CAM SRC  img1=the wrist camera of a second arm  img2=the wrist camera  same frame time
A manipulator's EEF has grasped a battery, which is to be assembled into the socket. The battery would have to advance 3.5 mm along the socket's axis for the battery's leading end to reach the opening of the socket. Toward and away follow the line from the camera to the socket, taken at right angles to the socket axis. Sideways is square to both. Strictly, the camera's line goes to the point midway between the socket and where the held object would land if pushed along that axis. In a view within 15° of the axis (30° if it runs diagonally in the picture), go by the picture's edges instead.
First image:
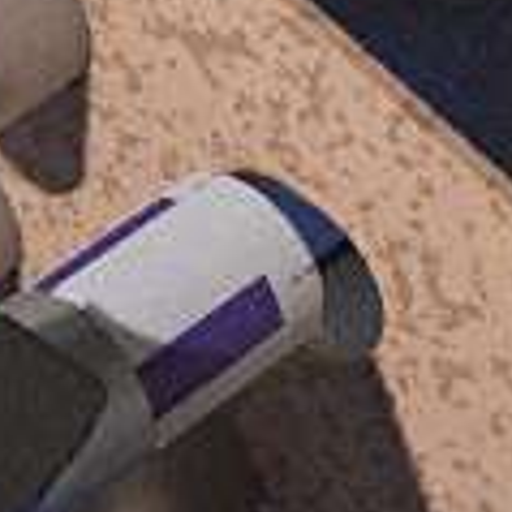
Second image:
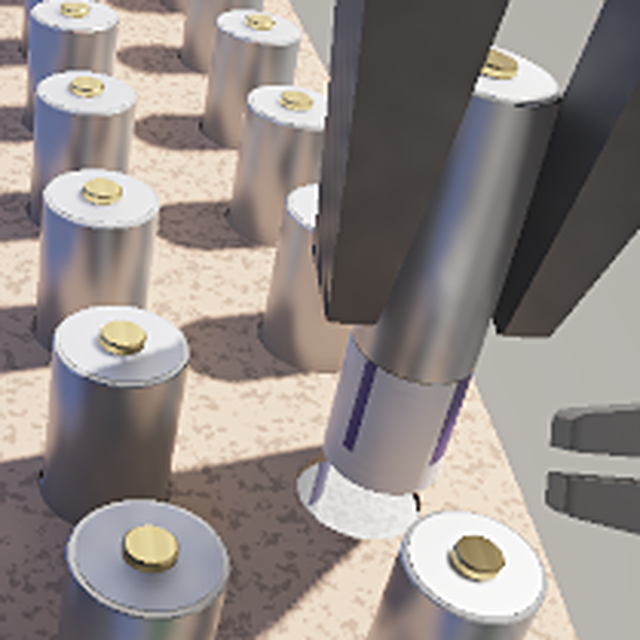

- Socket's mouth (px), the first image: (301, 273)
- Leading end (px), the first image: (249, 254)
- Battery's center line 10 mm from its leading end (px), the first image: (149, 326)
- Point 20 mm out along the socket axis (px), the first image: (103, 418)
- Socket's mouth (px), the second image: (359, 493)
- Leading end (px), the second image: (380, 456)
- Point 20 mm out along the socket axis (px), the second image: (400, 359)
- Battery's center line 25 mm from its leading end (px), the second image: (433, 281)
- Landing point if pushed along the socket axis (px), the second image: (373, 477)
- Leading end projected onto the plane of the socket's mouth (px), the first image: (283, 230)

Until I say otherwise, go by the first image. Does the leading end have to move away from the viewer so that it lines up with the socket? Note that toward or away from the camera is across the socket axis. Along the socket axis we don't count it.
Yes

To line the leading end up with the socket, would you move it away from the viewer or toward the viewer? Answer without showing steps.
Away

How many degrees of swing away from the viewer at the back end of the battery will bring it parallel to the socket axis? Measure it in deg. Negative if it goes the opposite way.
0
